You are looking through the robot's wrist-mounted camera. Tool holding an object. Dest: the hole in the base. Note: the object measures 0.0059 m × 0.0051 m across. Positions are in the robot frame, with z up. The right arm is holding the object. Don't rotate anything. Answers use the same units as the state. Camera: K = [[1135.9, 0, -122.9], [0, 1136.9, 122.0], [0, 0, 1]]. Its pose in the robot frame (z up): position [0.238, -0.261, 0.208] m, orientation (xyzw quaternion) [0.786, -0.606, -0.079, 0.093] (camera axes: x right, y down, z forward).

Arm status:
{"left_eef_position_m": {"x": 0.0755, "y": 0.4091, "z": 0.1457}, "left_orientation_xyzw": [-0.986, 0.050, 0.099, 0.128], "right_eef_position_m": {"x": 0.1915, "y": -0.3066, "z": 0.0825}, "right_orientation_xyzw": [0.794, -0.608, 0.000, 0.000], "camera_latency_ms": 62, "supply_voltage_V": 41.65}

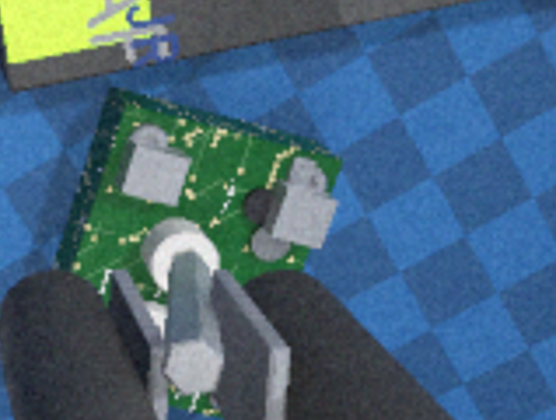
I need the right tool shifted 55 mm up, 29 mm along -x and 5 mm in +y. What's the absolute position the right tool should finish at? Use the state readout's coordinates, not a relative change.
{"x": 0.1625, "y": -0.3016, "z": 0.1375}
